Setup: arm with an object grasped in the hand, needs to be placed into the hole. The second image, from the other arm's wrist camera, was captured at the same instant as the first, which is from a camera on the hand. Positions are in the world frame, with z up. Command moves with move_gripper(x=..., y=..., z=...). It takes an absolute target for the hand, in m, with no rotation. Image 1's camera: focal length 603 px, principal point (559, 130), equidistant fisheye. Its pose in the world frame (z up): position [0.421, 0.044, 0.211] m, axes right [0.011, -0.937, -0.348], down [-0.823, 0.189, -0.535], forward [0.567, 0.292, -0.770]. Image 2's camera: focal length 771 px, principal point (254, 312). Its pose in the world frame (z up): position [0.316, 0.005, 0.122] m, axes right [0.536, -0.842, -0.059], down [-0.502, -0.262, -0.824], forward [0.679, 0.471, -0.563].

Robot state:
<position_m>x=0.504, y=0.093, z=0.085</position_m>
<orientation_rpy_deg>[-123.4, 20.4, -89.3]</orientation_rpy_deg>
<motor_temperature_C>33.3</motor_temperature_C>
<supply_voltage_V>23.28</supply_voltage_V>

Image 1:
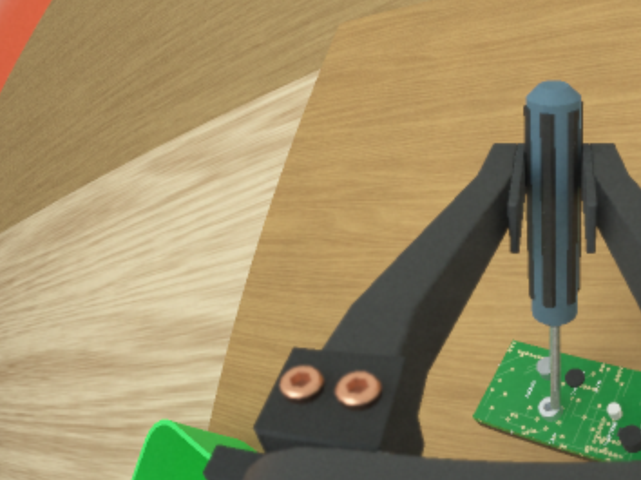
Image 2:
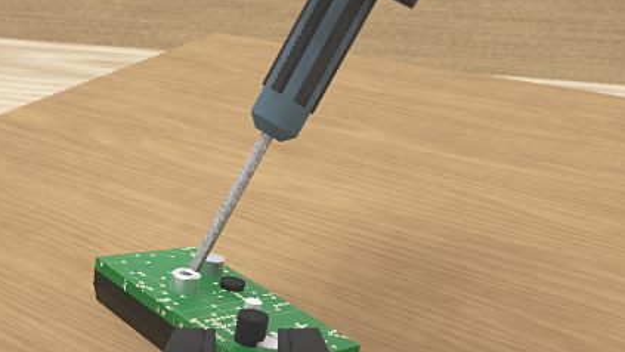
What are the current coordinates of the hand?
x=0.504, y=0.093, z=0.085
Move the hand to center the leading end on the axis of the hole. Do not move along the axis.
move_gripper(x=0.506, y=0.096, z=0.085)
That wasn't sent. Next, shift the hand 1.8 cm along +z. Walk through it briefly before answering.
Now at x=0.504, y=0.093, z=0.085
Move by x=0.000, y=0.000, z=0.018
x: 0.504 + 0.000 = 0.504
y: 0.093 + 0.000 = 0.093
z: 0.085 + 0.018 = 0.103
Answer: move_gripper(x=0.504, y=0.093, z=0.103)
